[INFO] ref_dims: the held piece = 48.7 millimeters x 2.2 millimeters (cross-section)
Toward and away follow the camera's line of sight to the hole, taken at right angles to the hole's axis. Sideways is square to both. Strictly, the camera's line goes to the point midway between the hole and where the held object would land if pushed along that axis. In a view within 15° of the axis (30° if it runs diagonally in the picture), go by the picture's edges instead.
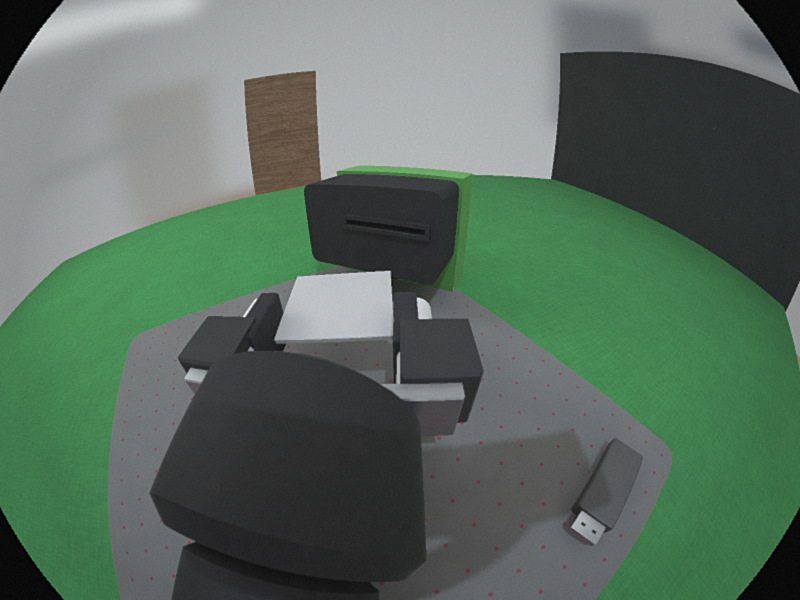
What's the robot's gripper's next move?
Tilt the held piece's back end 21 degrees up in the image and 19 degrees farther from the camera, pivoting on its leading end. Shift the held piece 8.2 mm up in the image and 15.7 mm closer to the camera. Then push it straight in.
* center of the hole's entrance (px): (382, 227)
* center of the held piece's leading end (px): (342, 275)
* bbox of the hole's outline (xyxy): [346, 219, 424, 236]
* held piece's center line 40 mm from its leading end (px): (333, 331)
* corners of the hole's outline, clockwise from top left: (346, 219), (424, 230), (424, 236), (346, 224)
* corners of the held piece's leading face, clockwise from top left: (297, 276), (390, 270), (390, 274), (298, 279)
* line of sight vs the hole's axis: 33 degrees
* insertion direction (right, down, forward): [0.41, -0.51, 0.76]
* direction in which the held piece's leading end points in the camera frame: [-0.06, -0.63, 0.77]
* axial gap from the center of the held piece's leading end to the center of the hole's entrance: 32.1 mm
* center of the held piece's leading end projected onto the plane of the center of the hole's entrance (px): (373, 251)
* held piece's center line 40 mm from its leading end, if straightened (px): (290, 318)
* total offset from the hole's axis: 17.7 mm
